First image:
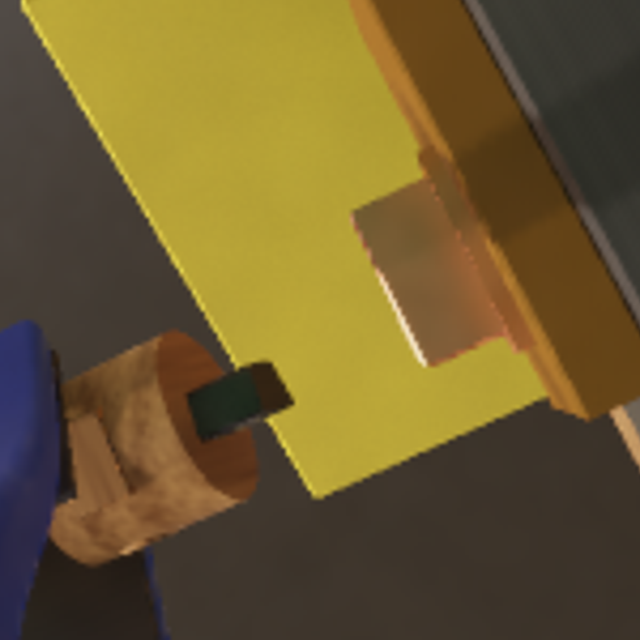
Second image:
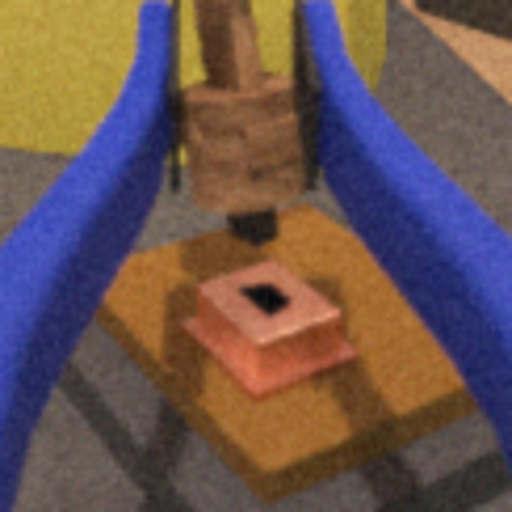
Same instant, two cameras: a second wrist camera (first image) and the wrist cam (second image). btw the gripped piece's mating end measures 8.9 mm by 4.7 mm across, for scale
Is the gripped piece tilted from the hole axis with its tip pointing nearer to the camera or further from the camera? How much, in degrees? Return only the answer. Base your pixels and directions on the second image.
nearer, 12 deg
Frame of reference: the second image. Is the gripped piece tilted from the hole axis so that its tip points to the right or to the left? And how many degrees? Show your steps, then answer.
Tip at (257, 237)
30 mm back along its center line: (227, 36)
If it were straight, that would be at (251, 46)
The difference has a component of 25.1 px to the left
At about 7.25 px/mm, that's 25.1 / 7.25 = 3.5 mm
Its back end leans asin(3.5 / 30) = 7° that way, so its tip points to the right
Answer: right, 7 deg
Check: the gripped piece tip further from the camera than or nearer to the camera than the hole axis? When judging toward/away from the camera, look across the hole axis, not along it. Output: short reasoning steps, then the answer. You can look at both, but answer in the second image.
The second image: tip at (257, 237), hole at (267, 297)
The first image: tip at (270, 384), hole at (389, 294)
Let g be the gap along the axis, d the offset away from the second image's camera, and s the offset to the right in the second image
s ≈ -1.2 mm
In the second image it looks 8.9 mm out along the axis: 0.83 g + 0.55 d = 8.9
In the first image it looks 13.3 mm out along the axis: 1.0 g - 0.02 d + 0.01 s = 13.3
Solving: g = 13.2 mm, d = -3.8 mm
Answer: nearer
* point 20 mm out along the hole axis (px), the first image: (193, 385)
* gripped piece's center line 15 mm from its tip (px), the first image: (133, 448)
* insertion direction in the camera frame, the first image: [0.88, -0.45, -0.15]
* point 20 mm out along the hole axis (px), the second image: (264, 183)
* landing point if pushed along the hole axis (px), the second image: (259, 311)
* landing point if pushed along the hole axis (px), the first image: (403, 323)
